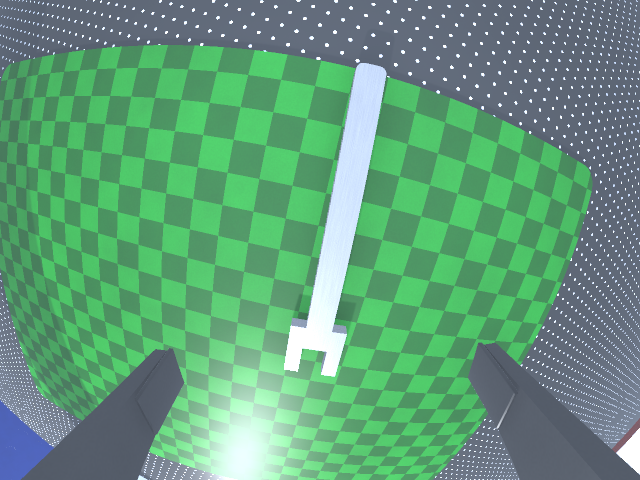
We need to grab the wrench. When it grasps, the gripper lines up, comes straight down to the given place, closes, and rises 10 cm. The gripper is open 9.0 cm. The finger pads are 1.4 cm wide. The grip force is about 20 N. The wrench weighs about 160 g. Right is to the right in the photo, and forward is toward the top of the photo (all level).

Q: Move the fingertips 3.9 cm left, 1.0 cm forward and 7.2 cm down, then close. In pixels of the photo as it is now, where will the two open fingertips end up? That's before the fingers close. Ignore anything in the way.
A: [167, 257] and [337, 255]

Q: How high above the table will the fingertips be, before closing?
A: 0.4 cm

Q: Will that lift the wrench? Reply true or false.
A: false

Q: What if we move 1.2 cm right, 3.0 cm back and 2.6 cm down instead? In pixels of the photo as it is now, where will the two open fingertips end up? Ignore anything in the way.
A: [245, 383] and [455, 374]
